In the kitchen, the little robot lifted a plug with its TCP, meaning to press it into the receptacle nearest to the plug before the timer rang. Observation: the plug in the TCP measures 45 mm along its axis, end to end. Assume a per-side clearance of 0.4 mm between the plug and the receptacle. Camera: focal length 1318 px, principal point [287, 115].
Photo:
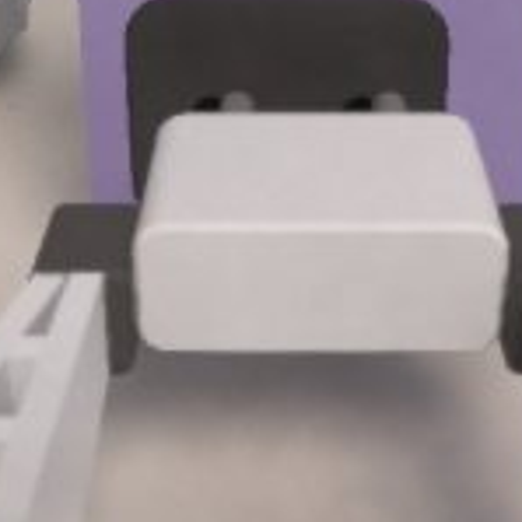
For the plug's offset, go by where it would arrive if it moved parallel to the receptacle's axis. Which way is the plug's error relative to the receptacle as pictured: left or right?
Right

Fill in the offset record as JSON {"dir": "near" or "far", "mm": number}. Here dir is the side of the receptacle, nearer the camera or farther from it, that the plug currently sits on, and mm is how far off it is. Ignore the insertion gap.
{"dir": "near", "mm": 1.6}

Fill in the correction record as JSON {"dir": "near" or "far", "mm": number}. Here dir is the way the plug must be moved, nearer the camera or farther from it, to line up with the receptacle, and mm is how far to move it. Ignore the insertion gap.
{"dir": "far", "mm": 1.6}

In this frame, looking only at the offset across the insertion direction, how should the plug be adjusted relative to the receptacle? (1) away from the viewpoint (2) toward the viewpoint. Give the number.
1
